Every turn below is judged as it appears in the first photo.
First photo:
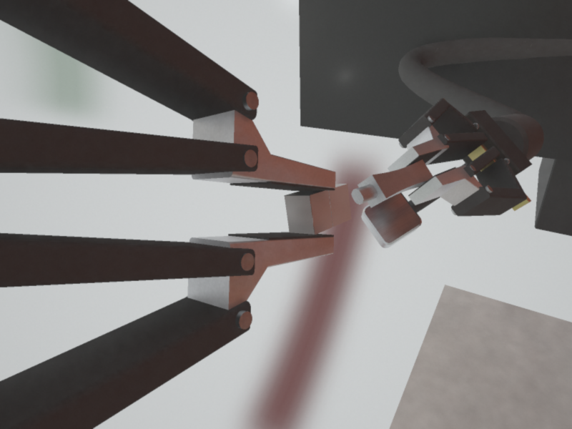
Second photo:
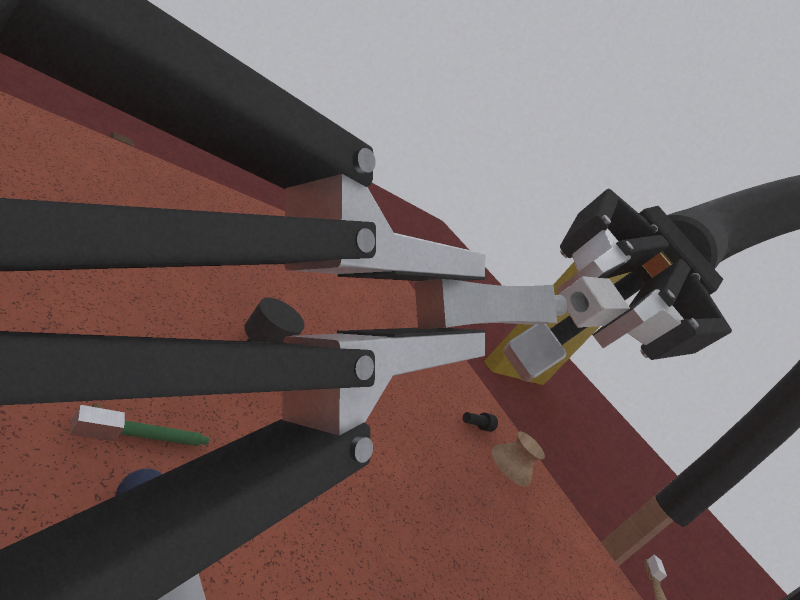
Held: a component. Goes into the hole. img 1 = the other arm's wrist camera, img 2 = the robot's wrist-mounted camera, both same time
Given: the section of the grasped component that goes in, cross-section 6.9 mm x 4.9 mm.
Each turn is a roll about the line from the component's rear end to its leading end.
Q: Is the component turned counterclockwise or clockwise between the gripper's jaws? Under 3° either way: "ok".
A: clockwise
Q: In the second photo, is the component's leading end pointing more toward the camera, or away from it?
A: away
